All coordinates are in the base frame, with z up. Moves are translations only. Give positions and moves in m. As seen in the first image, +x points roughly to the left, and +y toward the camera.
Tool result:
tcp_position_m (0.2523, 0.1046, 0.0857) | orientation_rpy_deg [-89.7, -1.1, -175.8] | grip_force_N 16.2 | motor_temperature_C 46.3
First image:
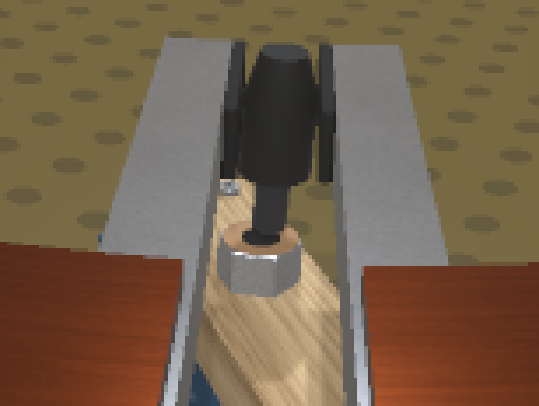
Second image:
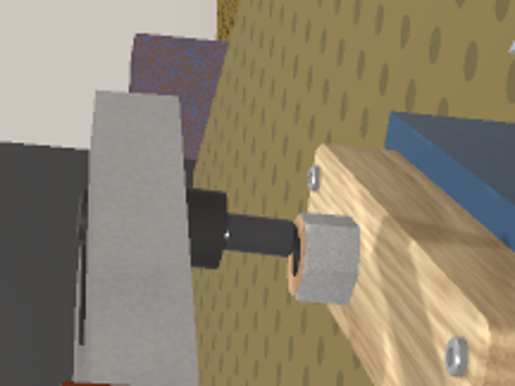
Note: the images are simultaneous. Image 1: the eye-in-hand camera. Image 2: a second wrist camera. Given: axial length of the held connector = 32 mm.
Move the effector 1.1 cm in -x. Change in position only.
(-0.0110, 0.0000, 0.0000)
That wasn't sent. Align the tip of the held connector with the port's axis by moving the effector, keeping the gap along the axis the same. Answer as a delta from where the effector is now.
(0.0010, 0.0024, 0.0000)
